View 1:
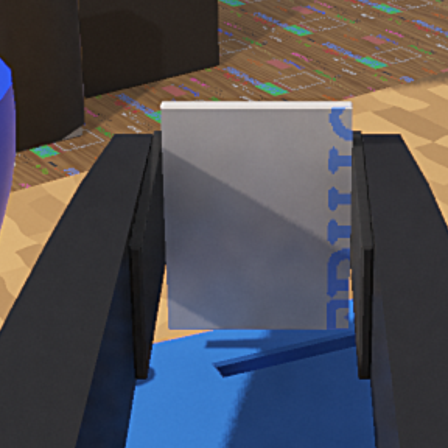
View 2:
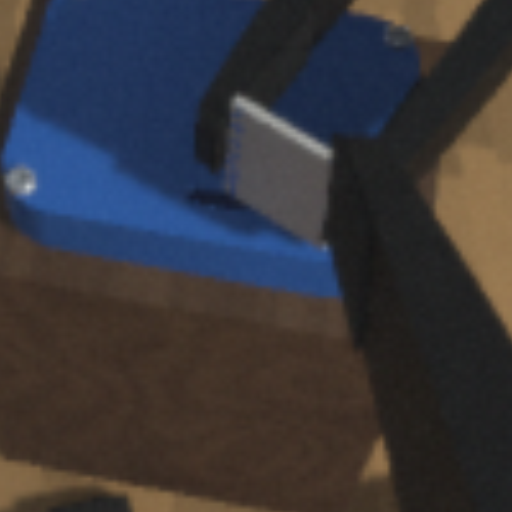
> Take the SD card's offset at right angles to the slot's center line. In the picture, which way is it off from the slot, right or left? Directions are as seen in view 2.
right
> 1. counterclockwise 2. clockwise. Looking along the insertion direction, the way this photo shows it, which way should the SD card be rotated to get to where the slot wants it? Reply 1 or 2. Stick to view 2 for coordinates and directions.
1
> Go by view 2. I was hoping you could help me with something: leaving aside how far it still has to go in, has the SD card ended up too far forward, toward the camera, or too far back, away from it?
forward
